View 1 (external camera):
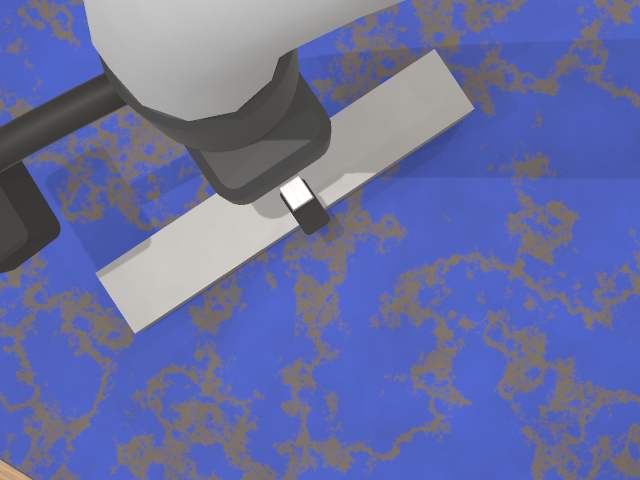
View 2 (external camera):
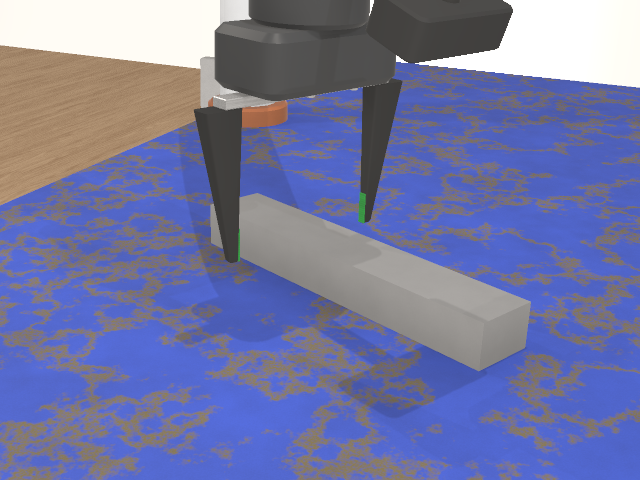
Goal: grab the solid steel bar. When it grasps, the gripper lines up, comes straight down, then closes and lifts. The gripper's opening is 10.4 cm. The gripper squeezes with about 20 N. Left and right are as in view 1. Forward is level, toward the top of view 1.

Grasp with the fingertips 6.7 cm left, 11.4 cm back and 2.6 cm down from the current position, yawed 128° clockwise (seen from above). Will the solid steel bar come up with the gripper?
No
